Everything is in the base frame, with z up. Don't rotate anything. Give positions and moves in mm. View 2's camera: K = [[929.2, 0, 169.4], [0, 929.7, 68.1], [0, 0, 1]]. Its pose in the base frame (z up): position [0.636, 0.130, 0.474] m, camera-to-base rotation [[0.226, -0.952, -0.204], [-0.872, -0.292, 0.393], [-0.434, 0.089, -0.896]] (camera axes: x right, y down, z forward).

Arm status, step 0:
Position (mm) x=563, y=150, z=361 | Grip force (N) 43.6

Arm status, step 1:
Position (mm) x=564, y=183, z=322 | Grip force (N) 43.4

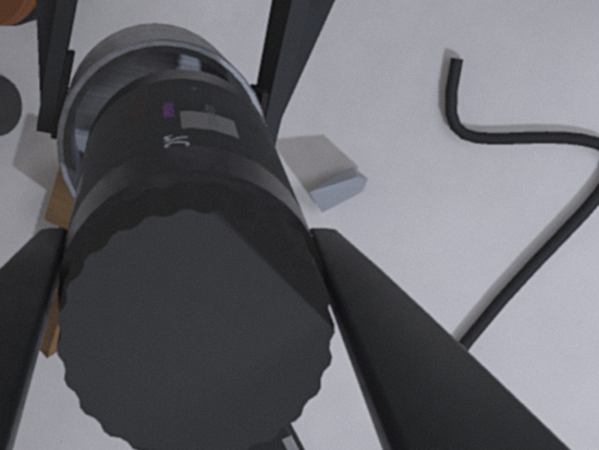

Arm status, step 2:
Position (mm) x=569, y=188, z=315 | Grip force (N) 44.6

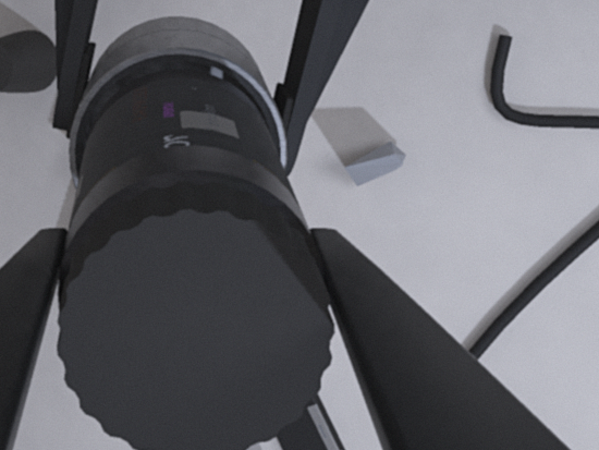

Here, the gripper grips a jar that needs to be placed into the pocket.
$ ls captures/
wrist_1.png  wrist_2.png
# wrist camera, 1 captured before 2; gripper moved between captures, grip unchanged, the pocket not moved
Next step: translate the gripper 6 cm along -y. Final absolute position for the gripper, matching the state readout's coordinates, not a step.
x=569, y=128, z=315
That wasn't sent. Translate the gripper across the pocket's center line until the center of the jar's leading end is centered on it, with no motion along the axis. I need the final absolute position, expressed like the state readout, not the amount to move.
x=569, y=188, z=315
